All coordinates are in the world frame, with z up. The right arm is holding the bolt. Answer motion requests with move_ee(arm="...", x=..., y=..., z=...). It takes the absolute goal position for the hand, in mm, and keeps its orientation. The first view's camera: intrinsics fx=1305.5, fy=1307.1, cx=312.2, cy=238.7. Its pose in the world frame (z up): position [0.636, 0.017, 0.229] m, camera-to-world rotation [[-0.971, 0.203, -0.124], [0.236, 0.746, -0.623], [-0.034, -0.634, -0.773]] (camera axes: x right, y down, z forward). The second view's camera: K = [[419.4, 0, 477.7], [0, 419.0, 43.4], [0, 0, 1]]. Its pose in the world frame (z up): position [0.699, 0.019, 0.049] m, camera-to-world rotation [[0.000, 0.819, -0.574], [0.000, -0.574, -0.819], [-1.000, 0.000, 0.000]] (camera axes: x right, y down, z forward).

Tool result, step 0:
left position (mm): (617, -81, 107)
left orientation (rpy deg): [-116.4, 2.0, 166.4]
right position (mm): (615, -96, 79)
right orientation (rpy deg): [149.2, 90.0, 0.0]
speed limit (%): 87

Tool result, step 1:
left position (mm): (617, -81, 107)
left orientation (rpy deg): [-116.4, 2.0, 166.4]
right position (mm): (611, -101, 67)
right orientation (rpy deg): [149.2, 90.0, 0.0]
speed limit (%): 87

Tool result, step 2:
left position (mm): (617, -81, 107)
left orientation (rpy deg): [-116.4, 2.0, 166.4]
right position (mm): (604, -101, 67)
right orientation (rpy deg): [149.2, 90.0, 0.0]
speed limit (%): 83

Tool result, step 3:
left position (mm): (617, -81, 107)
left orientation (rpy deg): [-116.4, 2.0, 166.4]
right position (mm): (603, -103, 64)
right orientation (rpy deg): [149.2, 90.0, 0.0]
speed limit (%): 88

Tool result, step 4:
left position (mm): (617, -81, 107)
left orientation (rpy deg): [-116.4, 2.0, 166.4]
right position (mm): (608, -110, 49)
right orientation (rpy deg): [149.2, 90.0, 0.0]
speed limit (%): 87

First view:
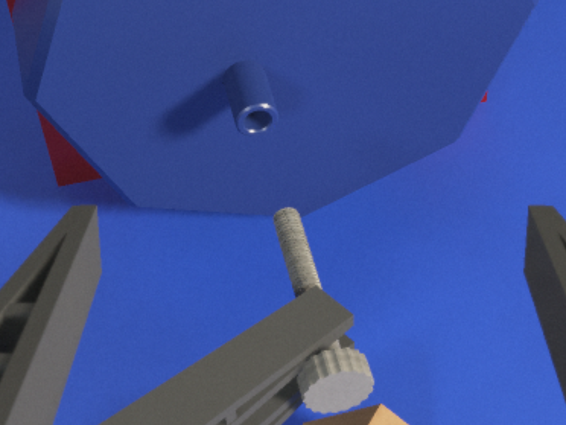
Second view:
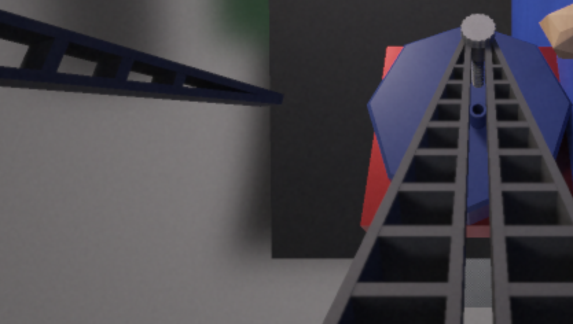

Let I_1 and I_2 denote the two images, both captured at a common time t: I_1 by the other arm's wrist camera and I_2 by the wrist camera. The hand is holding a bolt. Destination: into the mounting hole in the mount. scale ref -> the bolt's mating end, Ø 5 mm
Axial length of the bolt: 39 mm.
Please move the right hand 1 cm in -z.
move_ee(arm="right", x=608, y=-110, z=39)

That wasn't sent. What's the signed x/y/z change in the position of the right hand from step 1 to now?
(-3, -9, -18)
